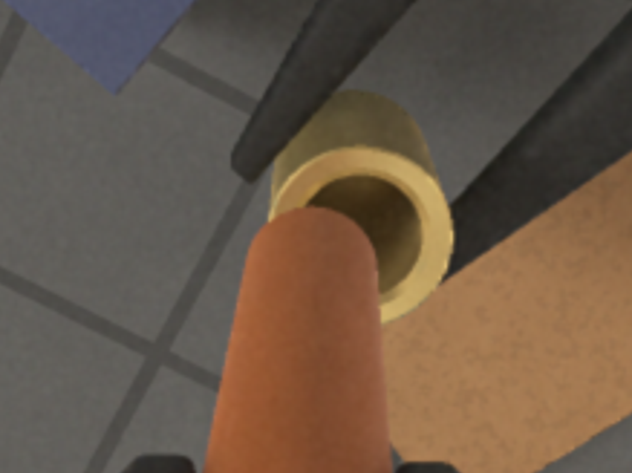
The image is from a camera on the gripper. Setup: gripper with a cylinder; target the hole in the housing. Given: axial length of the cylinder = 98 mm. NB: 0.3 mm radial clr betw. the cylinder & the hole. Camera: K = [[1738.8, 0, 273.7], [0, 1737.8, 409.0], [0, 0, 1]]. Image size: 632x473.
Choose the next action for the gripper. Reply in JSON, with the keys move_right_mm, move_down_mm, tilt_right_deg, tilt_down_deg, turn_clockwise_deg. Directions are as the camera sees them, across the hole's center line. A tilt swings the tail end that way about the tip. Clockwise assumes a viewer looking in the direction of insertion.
{"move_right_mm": 6.1, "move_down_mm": 0.2, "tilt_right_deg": 1, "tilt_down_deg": 0, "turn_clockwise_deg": 0}
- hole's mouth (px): (359, 239)
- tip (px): (311, 271)
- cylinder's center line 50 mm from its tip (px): (302, 413)
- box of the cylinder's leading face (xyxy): [245, 206, 377, 334]
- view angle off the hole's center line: 13°

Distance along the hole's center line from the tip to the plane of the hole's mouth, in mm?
Can't tell exactly when looking along the axis: about 0 to 21 mm. A look from the side would settle it.
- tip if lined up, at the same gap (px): (363, 273)
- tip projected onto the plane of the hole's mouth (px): (311, 237)
